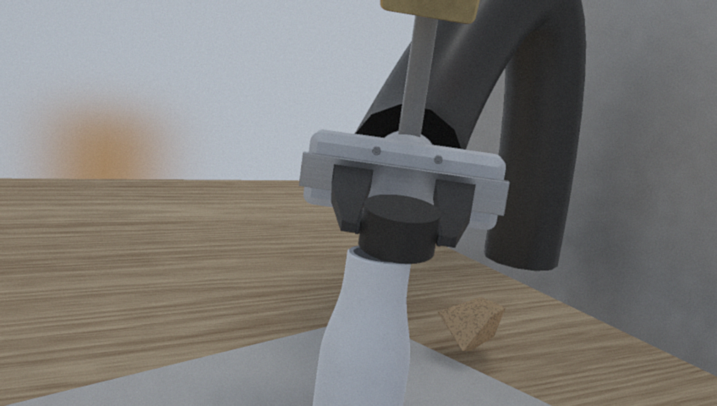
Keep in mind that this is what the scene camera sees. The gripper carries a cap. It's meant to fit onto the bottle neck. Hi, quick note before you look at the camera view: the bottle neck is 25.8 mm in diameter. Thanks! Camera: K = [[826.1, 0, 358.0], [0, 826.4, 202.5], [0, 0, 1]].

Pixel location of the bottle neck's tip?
[379, 254]
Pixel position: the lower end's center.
[396, 248]
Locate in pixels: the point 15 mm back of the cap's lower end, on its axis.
[401, 213]
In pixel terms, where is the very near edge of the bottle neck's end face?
[378, 263]
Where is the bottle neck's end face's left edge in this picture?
[349, 249]
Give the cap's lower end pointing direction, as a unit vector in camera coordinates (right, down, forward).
[-0.13, 0.93, 0.34]
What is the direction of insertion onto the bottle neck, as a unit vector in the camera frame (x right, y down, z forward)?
[-0.13, 0.97, 0.22]
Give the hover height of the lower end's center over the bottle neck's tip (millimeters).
2.1 mm
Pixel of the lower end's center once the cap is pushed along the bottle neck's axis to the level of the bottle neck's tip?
[395, 252]
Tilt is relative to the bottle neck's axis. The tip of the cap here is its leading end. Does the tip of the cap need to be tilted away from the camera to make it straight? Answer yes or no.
no
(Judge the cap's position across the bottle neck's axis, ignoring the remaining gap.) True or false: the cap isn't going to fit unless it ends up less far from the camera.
True
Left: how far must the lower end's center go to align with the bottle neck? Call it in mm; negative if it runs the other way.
6.2
